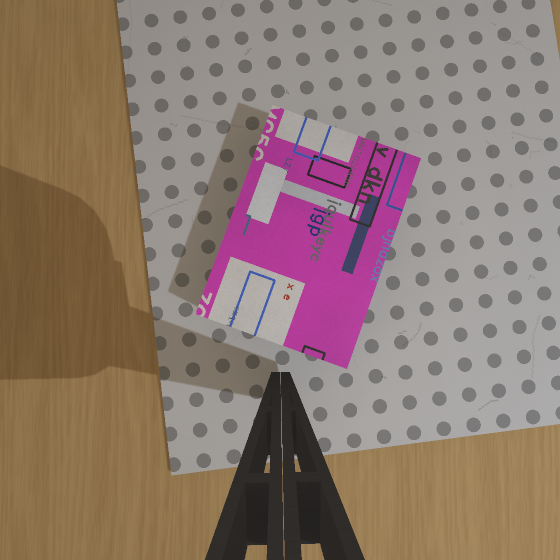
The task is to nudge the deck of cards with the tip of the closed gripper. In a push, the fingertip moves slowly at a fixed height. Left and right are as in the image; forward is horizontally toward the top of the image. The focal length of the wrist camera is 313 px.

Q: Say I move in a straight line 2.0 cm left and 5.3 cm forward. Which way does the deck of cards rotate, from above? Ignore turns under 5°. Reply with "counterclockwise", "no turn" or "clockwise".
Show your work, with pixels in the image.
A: The push goes from (280, 388) to (235, 267).
In the image, it goes mostly up.
The center of mass is at (307, 239).
The push's line passes left of the center of mass.
Pushing up, left of the center of mass, turns it clockwise.
Answer: clockwise
